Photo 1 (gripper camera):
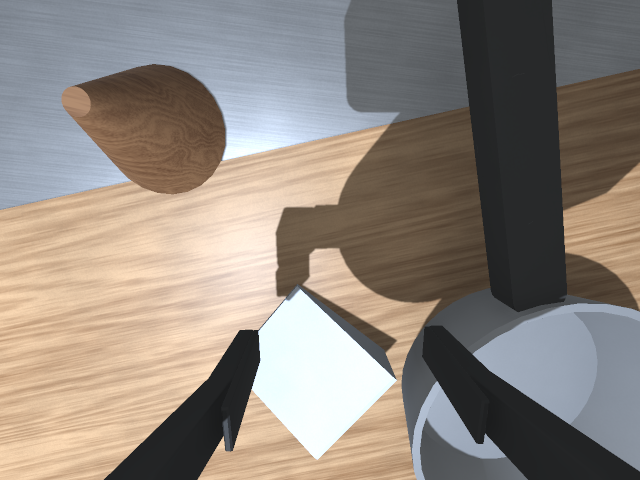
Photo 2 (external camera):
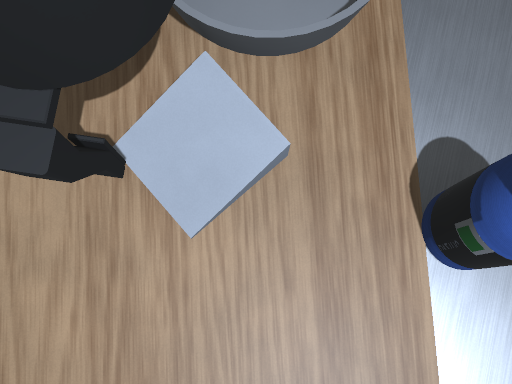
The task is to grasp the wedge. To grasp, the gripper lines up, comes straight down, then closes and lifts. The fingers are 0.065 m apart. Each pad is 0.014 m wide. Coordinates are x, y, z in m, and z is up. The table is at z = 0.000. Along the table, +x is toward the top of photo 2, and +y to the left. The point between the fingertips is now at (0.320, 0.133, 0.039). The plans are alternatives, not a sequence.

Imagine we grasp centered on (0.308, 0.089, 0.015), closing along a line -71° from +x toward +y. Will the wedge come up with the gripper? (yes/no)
no

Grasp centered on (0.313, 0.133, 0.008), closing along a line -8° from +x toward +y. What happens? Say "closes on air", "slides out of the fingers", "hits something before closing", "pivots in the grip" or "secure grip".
slides out of the fingers

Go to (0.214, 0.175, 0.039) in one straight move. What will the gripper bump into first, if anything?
Nothing
